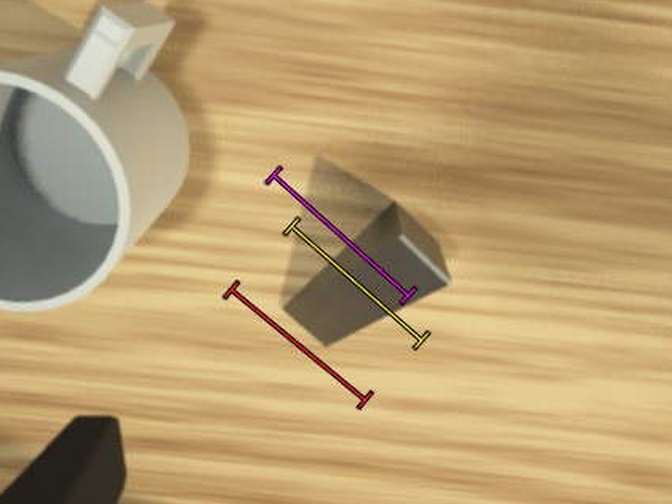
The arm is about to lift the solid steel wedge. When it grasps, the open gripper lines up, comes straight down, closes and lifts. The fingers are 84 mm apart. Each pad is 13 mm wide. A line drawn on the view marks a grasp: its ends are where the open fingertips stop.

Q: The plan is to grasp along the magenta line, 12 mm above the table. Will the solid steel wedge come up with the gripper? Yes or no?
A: Yes
